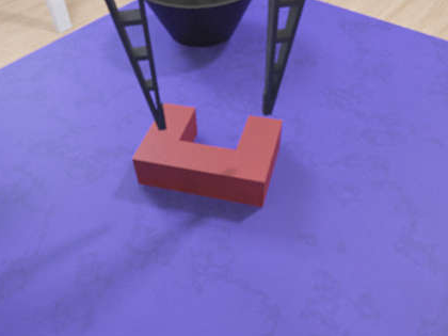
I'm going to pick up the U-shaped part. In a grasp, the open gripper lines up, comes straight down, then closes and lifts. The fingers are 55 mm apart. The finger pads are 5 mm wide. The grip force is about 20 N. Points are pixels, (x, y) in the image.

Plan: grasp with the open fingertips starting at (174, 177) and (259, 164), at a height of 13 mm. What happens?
A finger hits the U-shaped part on the way in.
